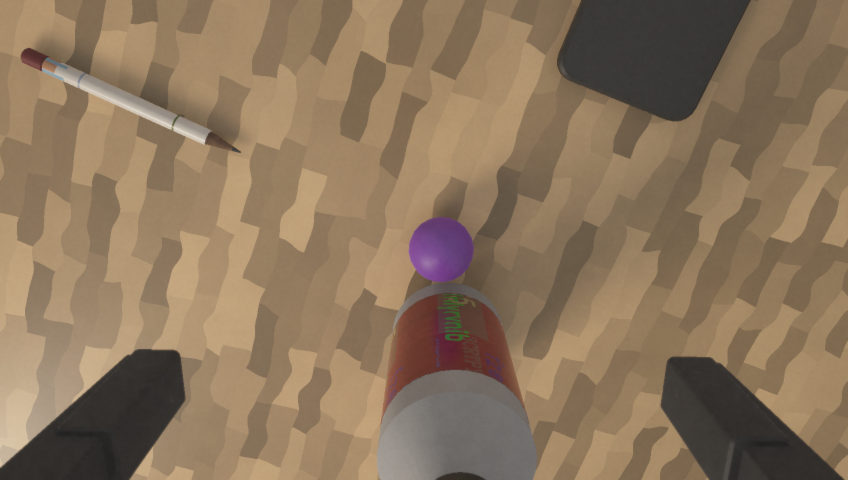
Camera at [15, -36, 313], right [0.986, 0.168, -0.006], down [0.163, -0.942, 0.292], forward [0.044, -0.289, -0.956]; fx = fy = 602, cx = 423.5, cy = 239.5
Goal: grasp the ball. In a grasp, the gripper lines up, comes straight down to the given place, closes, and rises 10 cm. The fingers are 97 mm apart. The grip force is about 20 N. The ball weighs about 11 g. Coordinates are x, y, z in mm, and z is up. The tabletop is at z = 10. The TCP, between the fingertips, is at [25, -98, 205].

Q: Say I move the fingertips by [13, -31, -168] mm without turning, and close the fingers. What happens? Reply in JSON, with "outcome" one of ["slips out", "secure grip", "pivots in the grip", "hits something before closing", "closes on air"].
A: {"outcome": "slips out"}

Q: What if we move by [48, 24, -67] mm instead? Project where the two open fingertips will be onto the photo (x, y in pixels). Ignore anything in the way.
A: [435, 216] and [757, 220]
